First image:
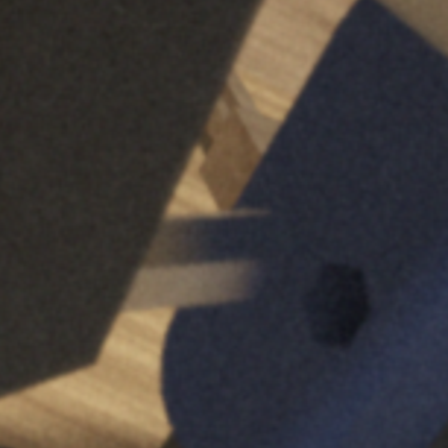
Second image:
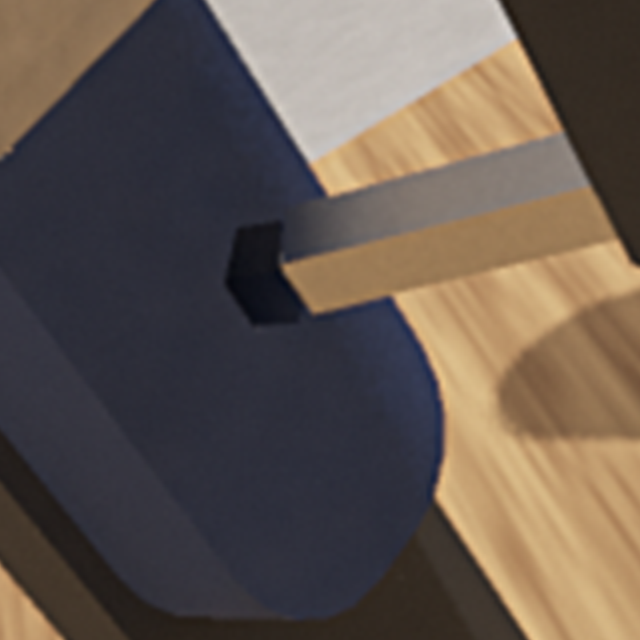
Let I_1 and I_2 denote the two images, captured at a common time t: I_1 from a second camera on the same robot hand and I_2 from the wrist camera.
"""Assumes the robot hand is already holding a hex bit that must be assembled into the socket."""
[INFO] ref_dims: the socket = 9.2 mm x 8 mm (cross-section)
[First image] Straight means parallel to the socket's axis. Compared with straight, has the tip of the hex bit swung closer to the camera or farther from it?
farther

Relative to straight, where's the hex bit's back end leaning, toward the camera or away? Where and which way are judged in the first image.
It's leaning toward the camera.

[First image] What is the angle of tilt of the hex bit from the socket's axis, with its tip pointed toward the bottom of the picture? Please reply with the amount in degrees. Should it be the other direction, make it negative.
-6

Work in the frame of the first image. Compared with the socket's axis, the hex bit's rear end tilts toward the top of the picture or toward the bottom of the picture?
Down
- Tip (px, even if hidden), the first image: (263, 252)
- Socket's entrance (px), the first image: (336, 305)
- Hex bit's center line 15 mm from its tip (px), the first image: (159, 261)
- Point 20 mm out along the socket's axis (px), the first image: (182, 294)
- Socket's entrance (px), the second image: (268, 275)
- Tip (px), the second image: (311, 258)
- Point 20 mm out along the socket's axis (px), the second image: (462, 252)
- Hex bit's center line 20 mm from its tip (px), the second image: (545, 197)
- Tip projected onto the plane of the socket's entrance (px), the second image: (222, 269)
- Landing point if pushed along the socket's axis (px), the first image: (335, 258)

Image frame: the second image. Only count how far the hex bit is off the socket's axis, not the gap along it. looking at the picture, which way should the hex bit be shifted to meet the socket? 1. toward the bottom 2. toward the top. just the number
1
